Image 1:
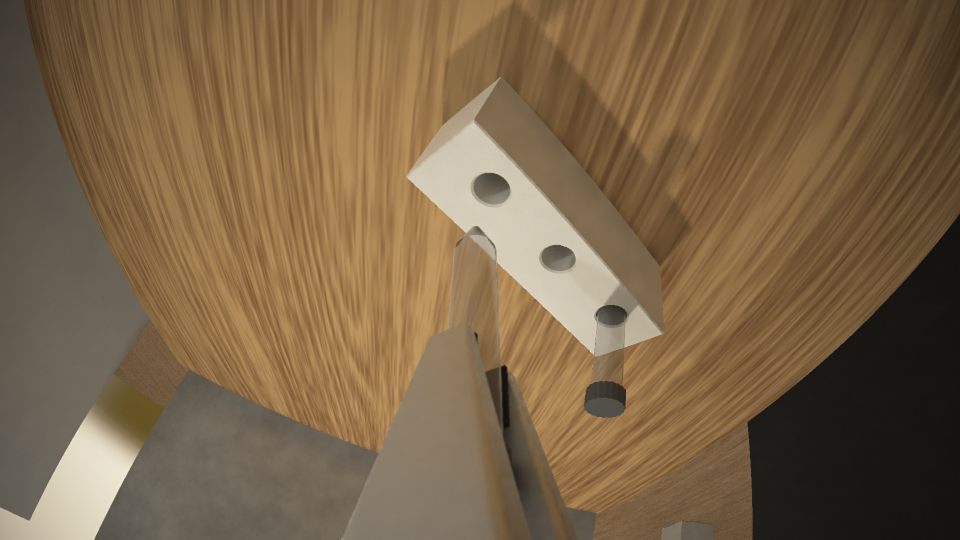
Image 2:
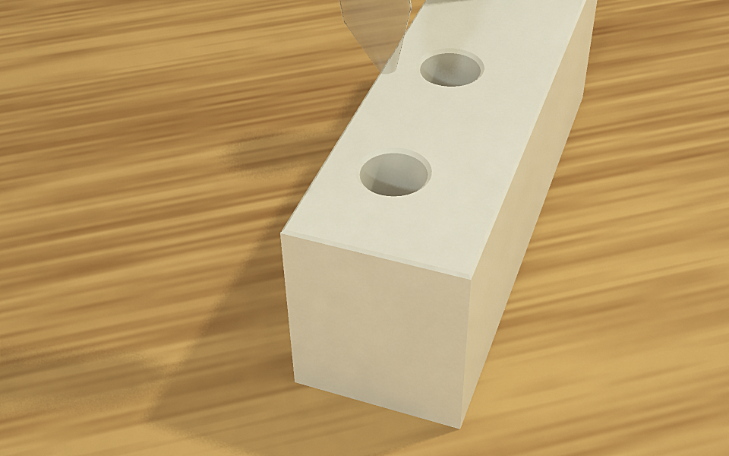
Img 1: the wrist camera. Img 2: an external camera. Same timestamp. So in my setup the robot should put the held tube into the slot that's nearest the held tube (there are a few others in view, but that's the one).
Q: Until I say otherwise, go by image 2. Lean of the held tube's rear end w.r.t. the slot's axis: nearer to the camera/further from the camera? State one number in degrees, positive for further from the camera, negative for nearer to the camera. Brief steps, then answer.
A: If it were straight, the held tube would be seen about 56° from end-on
It's seen about 67° from end-on
Its rear end leans 67 - 56 = 11° further from the camera, so its tip points nearer to the camera
Answer: 11
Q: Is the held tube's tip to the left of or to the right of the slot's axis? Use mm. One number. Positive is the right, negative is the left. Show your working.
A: Tip at (387, 70), slot at (393, 171)
Gap along the axis ≈ 23.4 mm
Pushed straight in, it lands at (388, 171)
Its miss has a component of 5.5 px to the left
Scale that way ≈ 5.15 px/mm
Offset = 5.5 / 5.15 = 1.1 mm
Answer: -1.1
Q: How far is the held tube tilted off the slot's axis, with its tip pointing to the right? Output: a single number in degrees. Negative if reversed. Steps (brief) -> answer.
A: Tip at (387, 70)
10 mm back along its center line: (378, 18)
If it were straight, that would be at (387, 22)
The difference has a component of 9.7 px to the left
At about 5.77 px/mm, that's 9.7 / 5.77 = 1.7 mm
Its rear end leans asin(1.7 / 10) = 10° that way, so its tip points to the right
Answer: 10
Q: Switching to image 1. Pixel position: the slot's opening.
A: (491, 190)
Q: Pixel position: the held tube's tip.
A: (475, 229)
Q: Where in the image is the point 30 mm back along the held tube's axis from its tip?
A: (474, 299)
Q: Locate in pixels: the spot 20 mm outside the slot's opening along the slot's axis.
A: (476, 225)
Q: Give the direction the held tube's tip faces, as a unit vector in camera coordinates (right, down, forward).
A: [0.00, -0.65, 0.76]
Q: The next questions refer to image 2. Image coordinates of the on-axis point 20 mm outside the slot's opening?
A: (393, 86)
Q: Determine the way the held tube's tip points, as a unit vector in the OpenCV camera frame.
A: [0.18, 0.83, 0.52]
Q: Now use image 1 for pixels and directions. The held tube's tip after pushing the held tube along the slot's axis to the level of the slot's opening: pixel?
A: (492, 188)
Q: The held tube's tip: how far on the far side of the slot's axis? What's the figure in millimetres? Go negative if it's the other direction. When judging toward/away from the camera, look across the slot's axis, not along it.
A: -1.1
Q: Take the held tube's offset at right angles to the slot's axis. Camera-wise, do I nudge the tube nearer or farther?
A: farther
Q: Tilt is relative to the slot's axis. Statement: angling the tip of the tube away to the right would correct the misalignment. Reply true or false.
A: true
